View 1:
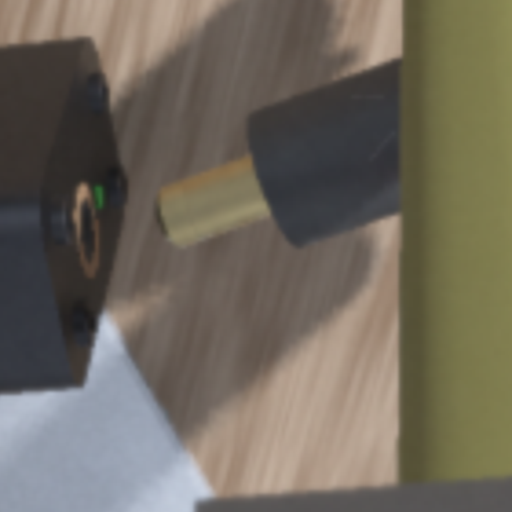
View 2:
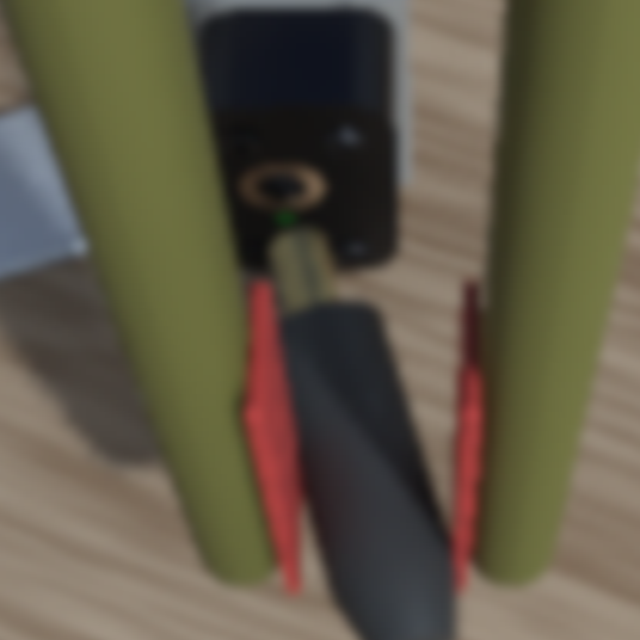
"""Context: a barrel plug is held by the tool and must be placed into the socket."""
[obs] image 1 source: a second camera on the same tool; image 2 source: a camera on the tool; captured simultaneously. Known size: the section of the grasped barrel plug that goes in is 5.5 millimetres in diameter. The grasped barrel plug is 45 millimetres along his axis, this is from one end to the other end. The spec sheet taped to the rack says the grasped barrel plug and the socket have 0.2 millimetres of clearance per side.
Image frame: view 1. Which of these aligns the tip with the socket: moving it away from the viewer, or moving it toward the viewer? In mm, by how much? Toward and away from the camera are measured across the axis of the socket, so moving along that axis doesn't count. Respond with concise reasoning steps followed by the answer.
View 1: tip at (164, 220), socket at (86, 231)
View 2: tip at (294, 238), socket at (281, 187)
Let g be the gap along the axis, d the offset away from view 1's camera, and s the offset downward in view 1
s ≈ -0.3 mm
In view 1 it looks 6.9 mm out along the axis: 0.98 g + 0.22 d = 6.9
In view 2 it looks 1.6 mm across the axis (right is positive): -0.43 d - 0.9 s = 1.6
Solving: g = 7.7 mm, d = -3.1 mm
Answer: 3.1 mm away
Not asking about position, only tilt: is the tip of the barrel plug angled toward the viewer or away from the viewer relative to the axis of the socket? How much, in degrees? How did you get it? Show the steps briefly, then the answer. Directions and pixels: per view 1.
If it were straight, the barrel plug would be seen about 79° from end-on
It's seen about 72° from end-on
Its rear end leans 79 - 72 = 7° toward the viewer, so its tip points away from the viewer
Answer: 7° away
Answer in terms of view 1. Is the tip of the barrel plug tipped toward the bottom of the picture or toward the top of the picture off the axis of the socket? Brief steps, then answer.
Tip at (164, 220)
20 mm back along its center line: (371, 144)
If it were straight, that would be at (388, 199)
The difference has a component of 55.2 px toward the top of the picture
At about 11.82 px/mm, that's 55.2 / 11.82 = 4.7 mm
Its rear end leans asin(4.7 / 20) = 14° that way, so its tip points toward the bottom of the picture
Answer: down
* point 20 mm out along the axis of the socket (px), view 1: (305, 210)
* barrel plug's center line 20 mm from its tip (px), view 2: (345, 411)
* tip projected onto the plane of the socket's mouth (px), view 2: (297, 174)
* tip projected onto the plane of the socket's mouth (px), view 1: (79, 228)
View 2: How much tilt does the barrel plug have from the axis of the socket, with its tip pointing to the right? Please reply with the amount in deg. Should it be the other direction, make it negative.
-16
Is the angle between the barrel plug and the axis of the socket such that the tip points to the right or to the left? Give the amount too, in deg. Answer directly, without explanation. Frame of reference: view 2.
16° left
